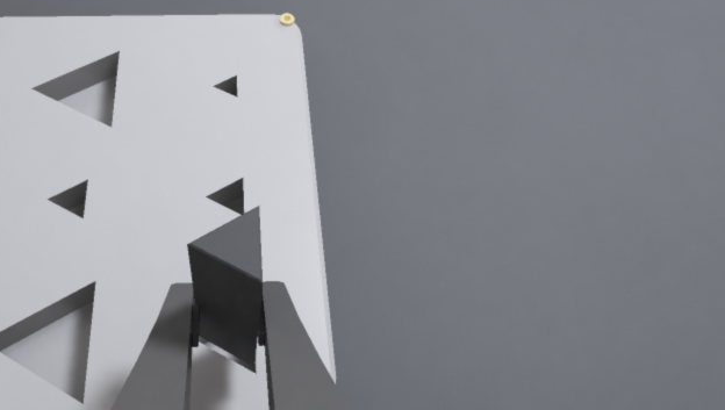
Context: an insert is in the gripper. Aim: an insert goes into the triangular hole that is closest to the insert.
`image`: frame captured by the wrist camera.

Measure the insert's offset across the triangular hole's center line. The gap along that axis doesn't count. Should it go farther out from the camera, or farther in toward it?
Farther out from the camera, 3 mm.
